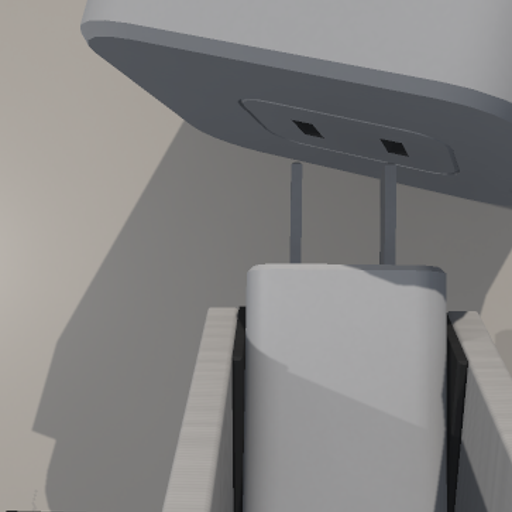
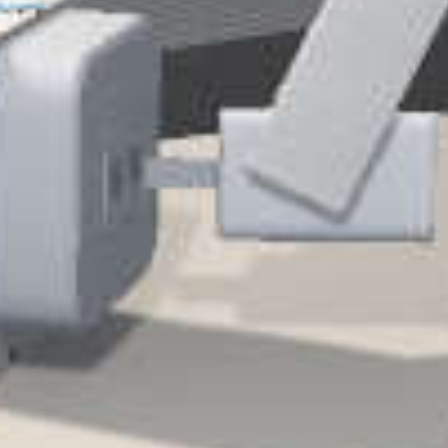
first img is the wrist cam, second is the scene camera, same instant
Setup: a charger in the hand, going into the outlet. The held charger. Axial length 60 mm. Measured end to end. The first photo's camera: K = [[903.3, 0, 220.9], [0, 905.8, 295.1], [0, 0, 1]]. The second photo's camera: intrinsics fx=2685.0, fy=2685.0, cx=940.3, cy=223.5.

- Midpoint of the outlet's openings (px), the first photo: [350, 138]
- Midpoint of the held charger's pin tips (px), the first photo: [342, 166]
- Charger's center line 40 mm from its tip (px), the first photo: [339, 456]
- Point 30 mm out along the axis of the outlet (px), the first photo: [291, 344]
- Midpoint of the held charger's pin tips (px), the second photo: [144, 172]
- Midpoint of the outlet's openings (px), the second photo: [125, 171]
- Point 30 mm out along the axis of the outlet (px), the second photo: [266, 184]
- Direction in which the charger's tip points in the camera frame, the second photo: [-0.96, -0.02, -0.27]
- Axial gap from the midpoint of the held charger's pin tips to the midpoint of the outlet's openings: 4.2 mm
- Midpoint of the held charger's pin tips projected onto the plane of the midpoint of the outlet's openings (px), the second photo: [125, 170]
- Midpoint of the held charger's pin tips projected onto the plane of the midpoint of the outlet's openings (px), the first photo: [350, 138]

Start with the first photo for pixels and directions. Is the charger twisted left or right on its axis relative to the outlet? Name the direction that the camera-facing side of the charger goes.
Right

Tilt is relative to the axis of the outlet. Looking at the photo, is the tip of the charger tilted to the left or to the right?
To the left.

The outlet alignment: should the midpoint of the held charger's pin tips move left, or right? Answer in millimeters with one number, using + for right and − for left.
0.1

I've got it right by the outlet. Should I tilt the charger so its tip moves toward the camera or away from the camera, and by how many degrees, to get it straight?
Tip toward the camera, 3.8°

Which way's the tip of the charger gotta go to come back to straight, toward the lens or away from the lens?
Toward

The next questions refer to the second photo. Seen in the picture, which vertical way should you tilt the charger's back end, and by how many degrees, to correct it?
Down, 4.2°

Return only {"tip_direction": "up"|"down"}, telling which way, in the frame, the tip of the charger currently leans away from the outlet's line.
{"tip_direction": "down"}

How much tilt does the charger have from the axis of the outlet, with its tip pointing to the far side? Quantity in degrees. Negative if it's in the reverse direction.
-15.2

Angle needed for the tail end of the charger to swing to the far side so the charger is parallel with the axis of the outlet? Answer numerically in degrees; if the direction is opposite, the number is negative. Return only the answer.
-15.2
